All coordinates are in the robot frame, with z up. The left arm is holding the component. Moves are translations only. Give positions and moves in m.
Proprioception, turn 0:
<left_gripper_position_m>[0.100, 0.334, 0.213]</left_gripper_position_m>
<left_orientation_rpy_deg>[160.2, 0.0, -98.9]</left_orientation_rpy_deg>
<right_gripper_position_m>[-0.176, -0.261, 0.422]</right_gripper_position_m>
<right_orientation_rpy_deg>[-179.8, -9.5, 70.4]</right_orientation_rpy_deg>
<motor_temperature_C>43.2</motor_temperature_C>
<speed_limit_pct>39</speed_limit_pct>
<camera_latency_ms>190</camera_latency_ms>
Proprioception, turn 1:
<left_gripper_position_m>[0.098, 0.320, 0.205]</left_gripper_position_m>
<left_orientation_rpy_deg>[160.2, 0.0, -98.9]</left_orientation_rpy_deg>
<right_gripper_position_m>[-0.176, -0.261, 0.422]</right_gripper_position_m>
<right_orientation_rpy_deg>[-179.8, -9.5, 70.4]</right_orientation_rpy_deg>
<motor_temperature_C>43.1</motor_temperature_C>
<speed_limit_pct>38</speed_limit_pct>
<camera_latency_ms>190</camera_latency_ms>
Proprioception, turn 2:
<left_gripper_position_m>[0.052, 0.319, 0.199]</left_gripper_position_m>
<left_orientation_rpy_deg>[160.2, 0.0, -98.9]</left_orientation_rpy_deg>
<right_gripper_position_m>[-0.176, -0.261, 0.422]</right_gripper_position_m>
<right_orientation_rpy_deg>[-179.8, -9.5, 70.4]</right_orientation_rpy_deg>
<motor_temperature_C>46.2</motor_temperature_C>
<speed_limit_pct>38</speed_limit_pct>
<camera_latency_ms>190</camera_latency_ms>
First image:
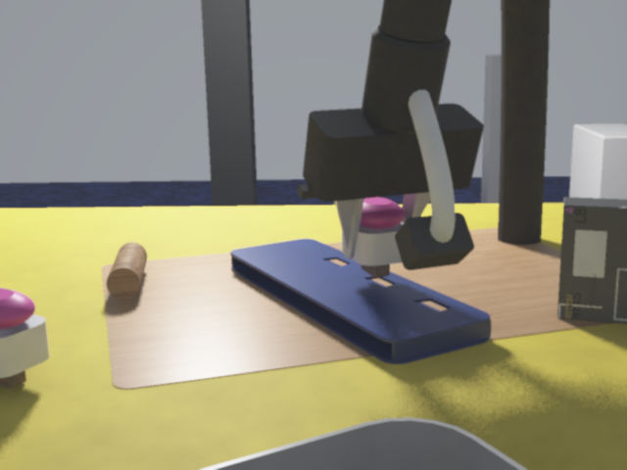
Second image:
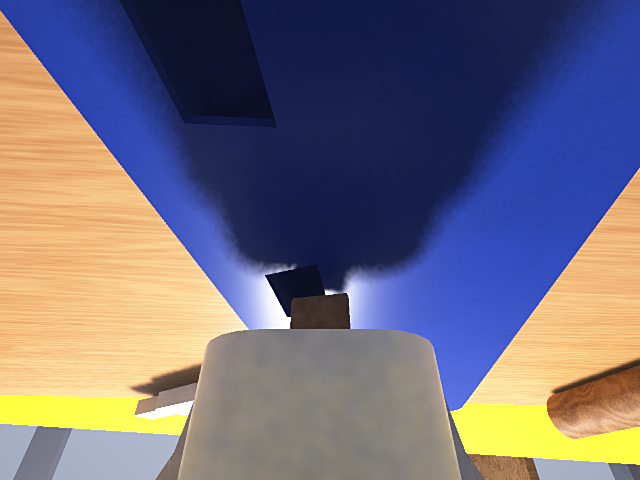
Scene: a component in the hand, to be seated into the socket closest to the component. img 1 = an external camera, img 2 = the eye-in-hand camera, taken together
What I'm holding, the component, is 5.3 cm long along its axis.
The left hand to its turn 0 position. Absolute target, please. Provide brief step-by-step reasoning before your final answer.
Now at [0.052, 0.319, 0.199]
Move by [0.048, 0.015, 0.014]
x: 0.052 + 0.048 = 0.100
y: 0.319 + 0.015 = 0.334
z: 0.199 + 0.014 = 0.213
=> [0.100, 0.334, 0.213]
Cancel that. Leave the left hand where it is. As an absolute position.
[0.052, 0.319, 0.199]
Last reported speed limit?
38%
